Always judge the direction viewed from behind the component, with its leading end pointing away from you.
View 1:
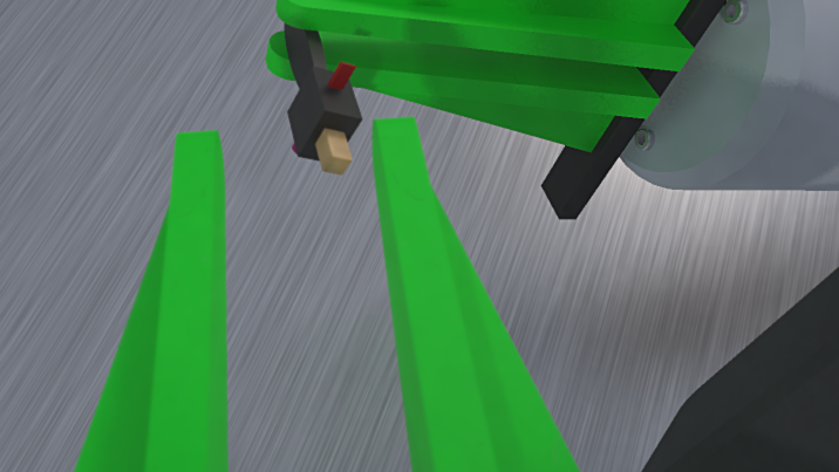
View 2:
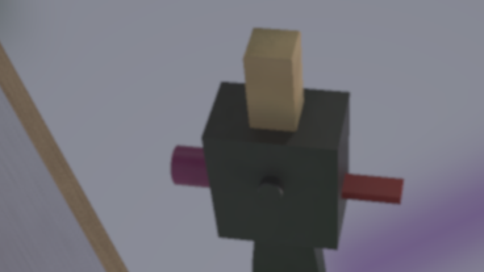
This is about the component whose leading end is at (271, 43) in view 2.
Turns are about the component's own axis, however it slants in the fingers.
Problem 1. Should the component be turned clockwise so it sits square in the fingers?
Yes

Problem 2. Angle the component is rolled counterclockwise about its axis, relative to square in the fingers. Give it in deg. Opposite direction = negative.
13
